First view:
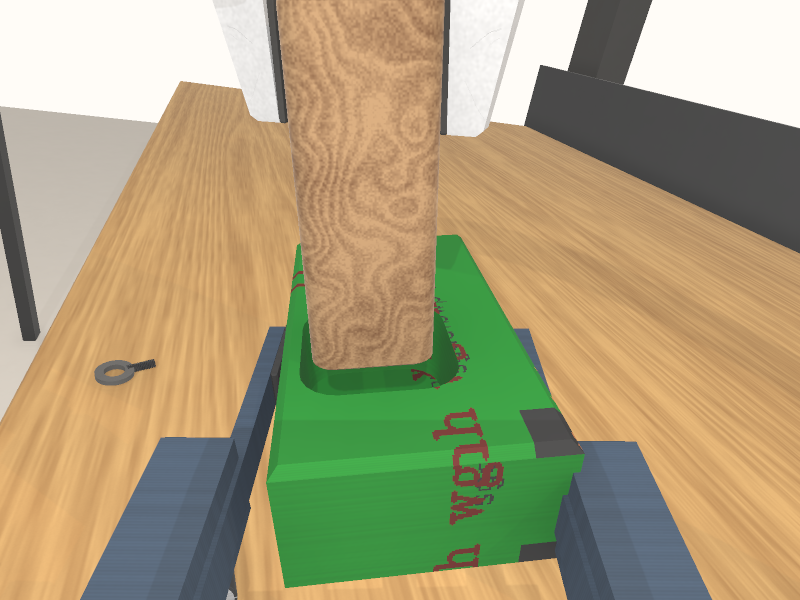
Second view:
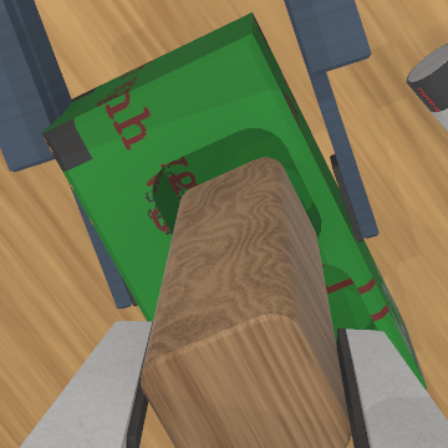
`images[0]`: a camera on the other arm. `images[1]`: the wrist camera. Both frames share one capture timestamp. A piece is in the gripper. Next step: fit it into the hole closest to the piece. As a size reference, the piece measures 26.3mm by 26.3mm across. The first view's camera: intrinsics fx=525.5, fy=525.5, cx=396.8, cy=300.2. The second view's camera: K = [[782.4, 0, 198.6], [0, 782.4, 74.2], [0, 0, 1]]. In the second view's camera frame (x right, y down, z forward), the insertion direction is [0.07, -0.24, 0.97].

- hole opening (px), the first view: (376, 344)
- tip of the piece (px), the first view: (370, 335)
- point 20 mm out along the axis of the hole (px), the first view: (374, 264)
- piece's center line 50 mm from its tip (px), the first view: (362, 110)
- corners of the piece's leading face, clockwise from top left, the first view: (317, 311), (415, 305), (432, 363), (315, 371)
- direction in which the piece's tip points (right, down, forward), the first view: [0.00, 0.87, 0.49]
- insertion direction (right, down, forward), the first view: [0.00, 0.87, 0.49]
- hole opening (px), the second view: (236, 208)
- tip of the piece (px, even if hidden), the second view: (248, 220)
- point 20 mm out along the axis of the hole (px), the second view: (234, 247)
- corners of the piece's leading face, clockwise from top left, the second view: (177, 196), (273, 153), (319, 244), (224, 284)
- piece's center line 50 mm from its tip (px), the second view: (246, 341)
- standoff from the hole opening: 0.1 mm
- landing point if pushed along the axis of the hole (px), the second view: (248, 220)
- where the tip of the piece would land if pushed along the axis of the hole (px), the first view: (370, 335)
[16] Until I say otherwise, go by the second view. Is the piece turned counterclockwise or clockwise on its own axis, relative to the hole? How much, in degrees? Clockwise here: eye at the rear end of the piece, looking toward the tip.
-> 0 degrees
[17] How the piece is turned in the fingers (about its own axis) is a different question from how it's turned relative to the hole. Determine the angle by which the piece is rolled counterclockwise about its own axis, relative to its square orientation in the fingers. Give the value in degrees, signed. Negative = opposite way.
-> +27
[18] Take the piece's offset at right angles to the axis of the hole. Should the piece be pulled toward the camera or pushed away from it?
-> pulled
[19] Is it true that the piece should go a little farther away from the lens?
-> No
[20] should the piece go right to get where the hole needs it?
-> no
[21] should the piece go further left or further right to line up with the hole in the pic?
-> further left
